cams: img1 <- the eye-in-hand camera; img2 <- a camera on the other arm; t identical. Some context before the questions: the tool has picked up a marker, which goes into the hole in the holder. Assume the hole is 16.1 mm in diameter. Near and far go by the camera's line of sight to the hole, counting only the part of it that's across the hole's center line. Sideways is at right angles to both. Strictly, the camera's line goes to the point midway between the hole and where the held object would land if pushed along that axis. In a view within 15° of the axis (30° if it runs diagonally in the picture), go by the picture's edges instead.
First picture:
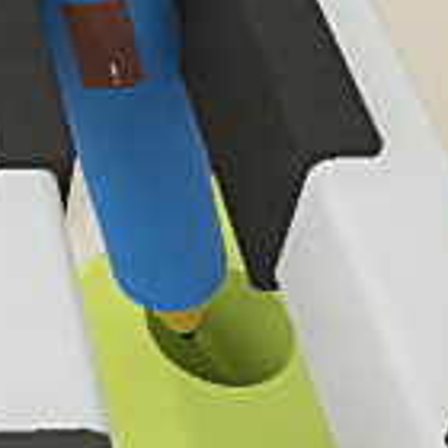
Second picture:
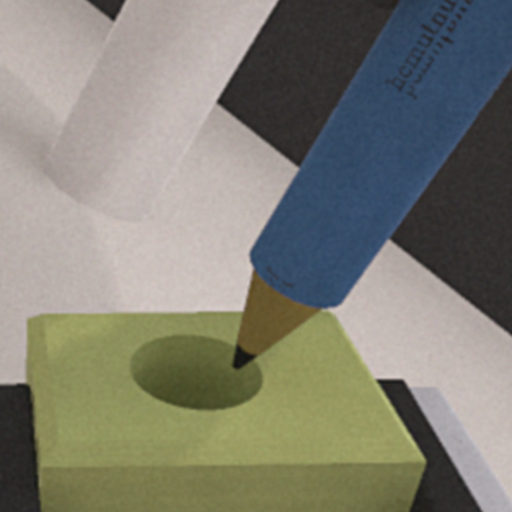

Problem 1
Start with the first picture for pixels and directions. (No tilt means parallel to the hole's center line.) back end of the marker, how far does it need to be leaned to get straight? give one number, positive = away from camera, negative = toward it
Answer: +12°
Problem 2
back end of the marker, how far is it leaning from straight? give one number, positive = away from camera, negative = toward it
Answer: -12°
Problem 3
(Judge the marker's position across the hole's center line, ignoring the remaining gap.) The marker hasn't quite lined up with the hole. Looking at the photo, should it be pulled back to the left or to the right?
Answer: It should be pulled back to the right.
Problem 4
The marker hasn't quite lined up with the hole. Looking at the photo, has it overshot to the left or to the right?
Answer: It has overshot to the left.
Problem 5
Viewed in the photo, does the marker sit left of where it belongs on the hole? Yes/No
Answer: Yes
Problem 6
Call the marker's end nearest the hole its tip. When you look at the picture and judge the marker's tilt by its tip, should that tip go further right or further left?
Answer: The tip should go further left.
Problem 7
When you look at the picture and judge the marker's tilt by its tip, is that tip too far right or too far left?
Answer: The tip is too far right.
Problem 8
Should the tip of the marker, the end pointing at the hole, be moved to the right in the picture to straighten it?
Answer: No
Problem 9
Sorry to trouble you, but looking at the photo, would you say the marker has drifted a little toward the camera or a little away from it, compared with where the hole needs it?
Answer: toward
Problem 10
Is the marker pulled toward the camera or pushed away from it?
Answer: pulled
